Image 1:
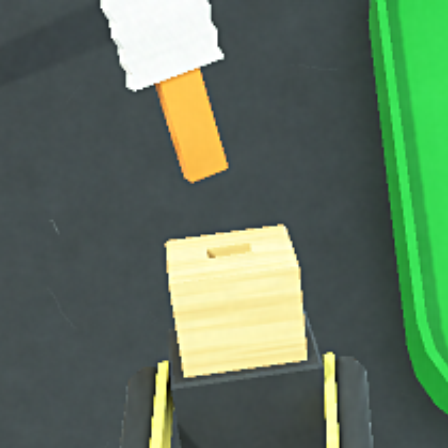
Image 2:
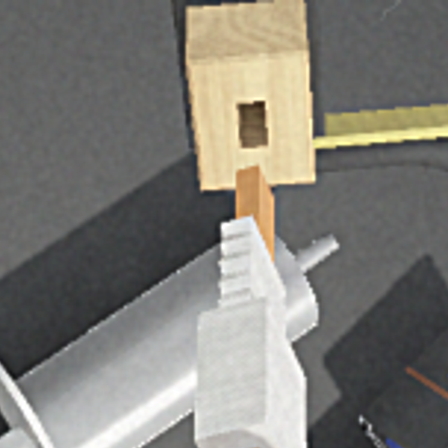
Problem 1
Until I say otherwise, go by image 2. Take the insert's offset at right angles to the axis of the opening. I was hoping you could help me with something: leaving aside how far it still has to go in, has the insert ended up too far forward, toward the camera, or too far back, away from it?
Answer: back
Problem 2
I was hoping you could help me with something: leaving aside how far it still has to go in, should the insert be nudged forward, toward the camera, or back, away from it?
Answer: forward
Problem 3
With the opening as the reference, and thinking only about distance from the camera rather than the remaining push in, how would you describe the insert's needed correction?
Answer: Closer to the camera
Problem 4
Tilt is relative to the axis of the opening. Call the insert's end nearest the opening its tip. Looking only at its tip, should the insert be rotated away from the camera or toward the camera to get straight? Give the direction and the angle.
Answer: Away from the camera, 9°
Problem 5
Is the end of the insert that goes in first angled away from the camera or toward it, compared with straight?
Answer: toward
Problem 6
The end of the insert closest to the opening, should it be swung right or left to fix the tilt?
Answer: It should be swung left.
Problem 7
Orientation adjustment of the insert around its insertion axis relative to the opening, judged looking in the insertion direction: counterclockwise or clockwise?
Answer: clockwise
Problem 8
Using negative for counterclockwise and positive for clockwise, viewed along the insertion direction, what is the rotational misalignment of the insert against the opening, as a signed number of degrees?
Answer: -15°
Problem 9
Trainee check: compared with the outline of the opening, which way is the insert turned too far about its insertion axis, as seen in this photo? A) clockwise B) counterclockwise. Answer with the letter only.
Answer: B
